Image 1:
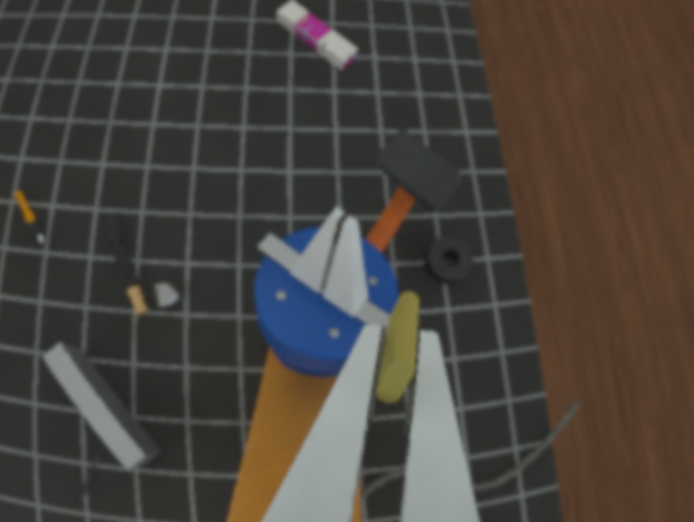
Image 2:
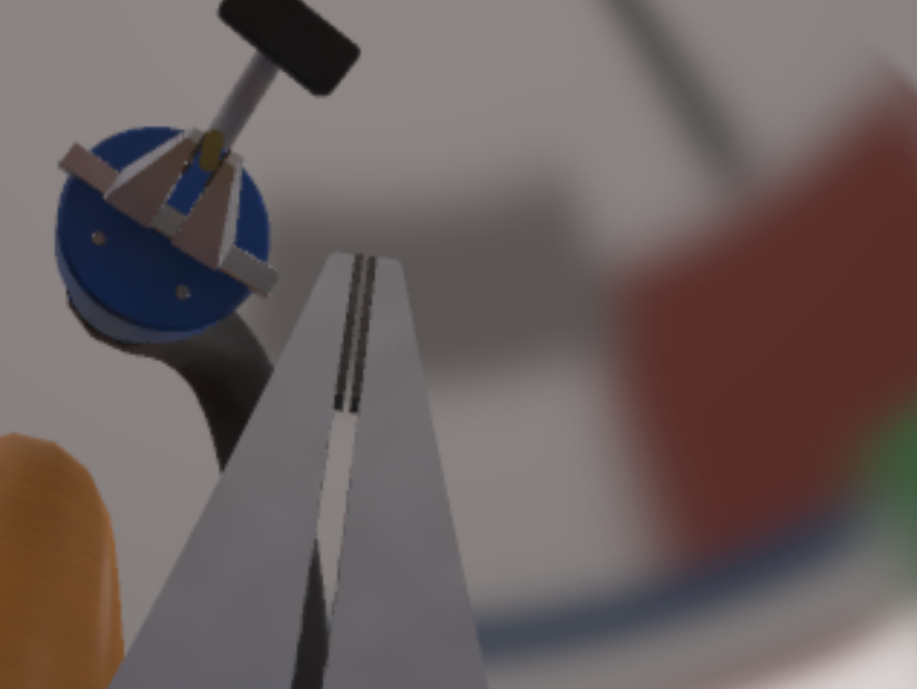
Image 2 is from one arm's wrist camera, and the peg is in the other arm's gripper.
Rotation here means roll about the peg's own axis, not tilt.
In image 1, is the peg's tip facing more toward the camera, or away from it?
away

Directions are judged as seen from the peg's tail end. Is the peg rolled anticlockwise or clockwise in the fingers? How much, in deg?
18 degrees clockwise
